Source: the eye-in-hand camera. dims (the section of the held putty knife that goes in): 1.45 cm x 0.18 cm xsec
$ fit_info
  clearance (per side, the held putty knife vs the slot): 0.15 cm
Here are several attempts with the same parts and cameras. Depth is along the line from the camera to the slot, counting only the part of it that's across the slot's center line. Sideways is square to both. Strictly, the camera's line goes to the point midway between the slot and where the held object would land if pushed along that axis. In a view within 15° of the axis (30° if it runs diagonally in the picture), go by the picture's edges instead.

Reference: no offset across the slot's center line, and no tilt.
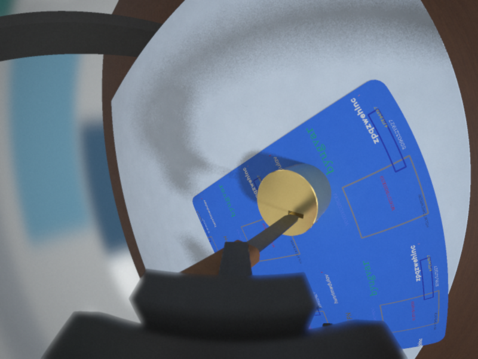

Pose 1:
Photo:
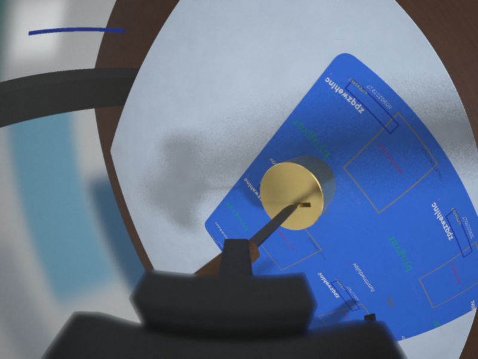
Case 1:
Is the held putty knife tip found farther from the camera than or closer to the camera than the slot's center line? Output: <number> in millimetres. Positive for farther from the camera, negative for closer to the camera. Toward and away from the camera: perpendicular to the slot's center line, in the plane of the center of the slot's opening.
5.7
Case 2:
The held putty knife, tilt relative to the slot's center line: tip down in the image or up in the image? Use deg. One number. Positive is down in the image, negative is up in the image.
-4
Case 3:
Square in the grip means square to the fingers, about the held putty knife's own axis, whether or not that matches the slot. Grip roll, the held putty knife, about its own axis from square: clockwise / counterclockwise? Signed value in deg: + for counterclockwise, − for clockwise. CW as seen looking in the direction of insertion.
22
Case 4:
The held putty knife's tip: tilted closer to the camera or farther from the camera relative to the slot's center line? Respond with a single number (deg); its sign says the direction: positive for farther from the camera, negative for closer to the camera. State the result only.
-3
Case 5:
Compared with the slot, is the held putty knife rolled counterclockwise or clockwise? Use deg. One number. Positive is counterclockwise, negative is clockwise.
7
